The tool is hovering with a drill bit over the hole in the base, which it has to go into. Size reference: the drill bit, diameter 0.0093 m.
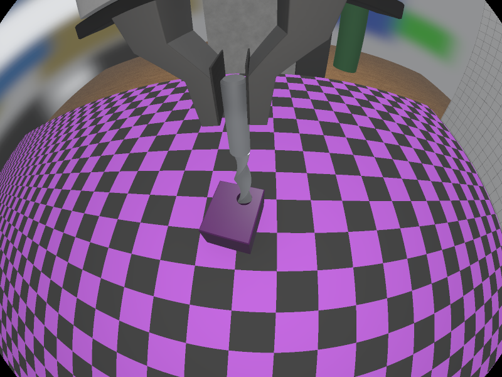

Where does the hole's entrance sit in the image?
(244, 198)
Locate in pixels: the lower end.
(244, 200)
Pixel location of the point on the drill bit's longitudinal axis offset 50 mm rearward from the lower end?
(239, 139)
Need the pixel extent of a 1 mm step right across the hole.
1.6
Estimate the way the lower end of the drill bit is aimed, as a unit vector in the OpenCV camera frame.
[0.02, 0.57, 0.82]
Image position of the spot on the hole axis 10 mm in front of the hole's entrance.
(243, 189)
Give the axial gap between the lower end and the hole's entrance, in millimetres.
0 mm
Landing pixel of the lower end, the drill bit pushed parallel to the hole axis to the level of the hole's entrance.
(244, 200)
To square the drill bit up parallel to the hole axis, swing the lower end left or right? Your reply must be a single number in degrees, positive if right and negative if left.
0
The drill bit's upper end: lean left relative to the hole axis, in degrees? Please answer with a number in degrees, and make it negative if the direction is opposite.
0
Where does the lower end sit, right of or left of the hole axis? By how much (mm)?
0 mm
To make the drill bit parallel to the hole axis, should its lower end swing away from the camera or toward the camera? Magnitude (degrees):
0 degrees
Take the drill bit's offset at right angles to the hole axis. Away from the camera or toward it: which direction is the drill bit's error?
Toward the camera.
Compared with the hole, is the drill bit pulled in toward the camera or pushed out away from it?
Pulled in
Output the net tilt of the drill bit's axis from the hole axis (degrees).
0 degrees
